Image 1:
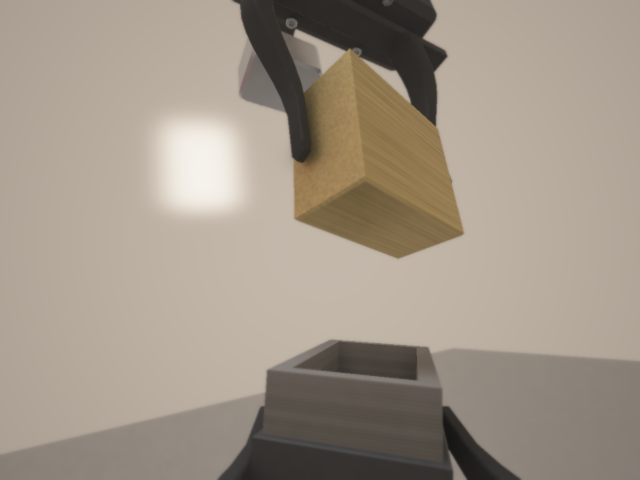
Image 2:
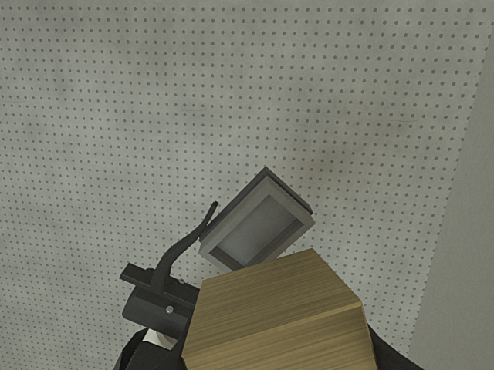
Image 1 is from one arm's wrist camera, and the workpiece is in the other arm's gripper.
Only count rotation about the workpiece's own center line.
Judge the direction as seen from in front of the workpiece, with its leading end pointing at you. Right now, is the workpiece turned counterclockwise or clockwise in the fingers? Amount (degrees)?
Clockwise, 15°
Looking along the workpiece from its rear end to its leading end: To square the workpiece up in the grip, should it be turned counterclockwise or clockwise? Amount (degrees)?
Clockwise, 15°
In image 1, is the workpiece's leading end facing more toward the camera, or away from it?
Toward
